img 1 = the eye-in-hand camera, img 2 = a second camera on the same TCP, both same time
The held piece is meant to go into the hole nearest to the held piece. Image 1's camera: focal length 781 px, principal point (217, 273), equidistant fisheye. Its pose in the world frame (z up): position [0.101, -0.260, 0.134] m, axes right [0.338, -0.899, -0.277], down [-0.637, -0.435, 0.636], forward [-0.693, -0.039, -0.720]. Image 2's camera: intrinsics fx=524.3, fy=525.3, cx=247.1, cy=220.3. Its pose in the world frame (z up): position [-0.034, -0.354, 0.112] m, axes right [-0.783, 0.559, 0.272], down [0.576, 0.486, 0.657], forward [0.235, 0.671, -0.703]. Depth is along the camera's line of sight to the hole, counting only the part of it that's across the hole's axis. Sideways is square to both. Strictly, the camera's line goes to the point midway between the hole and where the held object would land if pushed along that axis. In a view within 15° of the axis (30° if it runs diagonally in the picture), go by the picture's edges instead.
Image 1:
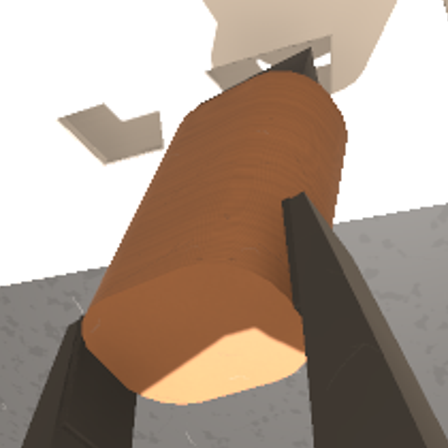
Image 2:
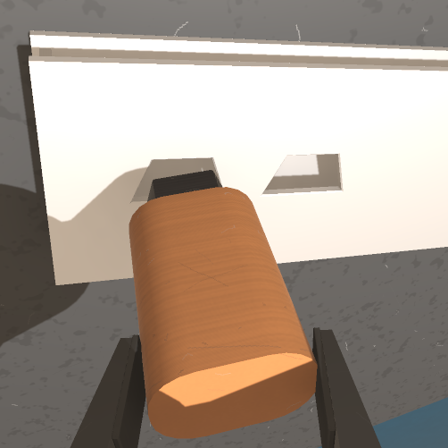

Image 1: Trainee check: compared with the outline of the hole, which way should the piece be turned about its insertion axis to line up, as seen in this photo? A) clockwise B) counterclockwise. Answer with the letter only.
A
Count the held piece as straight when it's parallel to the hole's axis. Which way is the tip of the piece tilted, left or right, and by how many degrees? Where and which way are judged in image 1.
Left, 4 degrees
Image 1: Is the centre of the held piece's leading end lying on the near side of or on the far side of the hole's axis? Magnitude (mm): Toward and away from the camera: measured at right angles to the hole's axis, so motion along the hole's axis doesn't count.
0 mm
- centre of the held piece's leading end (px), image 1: (272, 101)
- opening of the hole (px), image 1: (278, 85)
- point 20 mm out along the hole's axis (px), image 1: (257, 129)
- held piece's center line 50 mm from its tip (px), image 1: (222, 248)
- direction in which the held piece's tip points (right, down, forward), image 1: [0.22, -0.66, 0.72]
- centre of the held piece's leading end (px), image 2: (185, 193)
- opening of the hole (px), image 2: (181, 180)
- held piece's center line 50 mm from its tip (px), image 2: (216, 318)
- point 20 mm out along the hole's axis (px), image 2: (193, 222)
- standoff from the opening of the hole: 7 mm
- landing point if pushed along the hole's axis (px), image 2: (181, 179)
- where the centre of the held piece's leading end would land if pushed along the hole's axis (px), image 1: (279, 87)
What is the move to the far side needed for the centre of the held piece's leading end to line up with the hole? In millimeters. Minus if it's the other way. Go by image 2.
0
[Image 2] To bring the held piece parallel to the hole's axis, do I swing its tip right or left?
left
